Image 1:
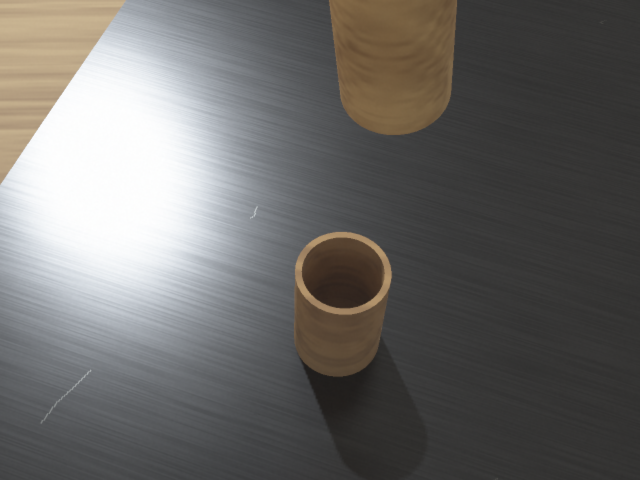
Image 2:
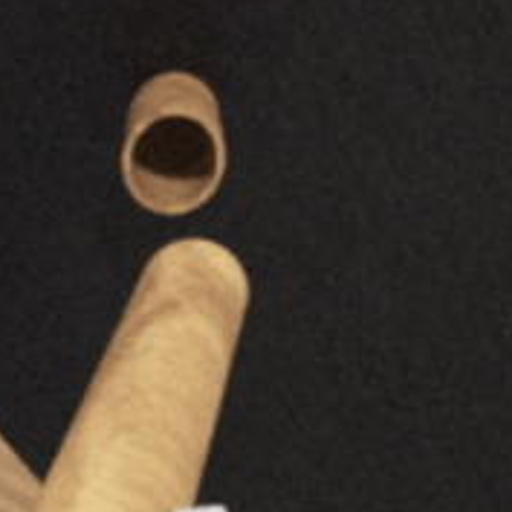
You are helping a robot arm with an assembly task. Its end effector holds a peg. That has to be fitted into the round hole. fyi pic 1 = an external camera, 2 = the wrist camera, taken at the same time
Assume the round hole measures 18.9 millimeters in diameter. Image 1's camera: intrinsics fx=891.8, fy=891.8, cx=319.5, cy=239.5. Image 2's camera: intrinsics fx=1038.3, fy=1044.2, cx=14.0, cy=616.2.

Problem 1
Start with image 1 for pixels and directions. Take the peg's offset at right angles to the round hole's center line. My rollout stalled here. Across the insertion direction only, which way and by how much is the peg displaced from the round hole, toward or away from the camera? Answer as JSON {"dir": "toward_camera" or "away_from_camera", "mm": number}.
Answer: {"dir": "toward_camera", "mm": 1.4}
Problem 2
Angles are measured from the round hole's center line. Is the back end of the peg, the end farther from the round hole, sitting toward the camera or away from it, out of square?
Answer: Toward the camera
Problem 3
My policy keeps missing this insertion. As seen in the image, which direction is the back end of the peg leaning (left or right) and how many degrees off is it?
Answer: Left, 6 degrees
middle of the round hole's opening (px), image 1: (343,272)
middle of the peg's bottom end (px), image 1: (395,88)
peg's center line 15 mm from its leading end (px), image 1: (393,29)
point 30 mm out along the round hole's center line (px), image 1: (351,194)
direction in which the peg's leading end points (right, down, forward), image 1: [0.09, 0.45, 0.89]
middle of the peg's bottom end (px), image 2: (192,293)
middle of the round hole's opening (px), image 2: (173,161)
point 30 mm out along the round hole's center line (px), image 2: (174,205)
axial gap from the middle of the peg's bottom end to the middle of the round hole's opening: 62.9 mm
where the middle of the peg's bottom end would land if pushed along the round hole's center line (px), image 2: (187,184)
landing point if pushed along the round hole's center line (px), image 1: (367,280)
